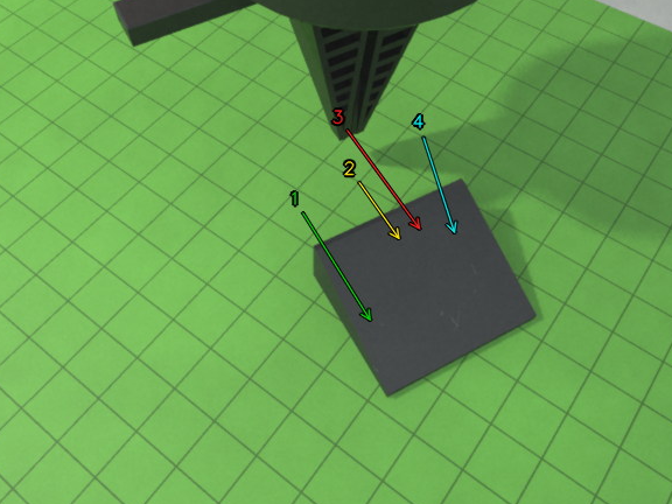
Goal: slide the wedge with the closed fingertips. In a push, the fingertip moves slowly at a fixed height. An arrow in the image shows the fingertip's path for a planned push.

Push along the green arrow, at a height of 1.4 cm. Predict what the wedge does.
It slides, and turns counterclockwise by about 40° (seen from above).
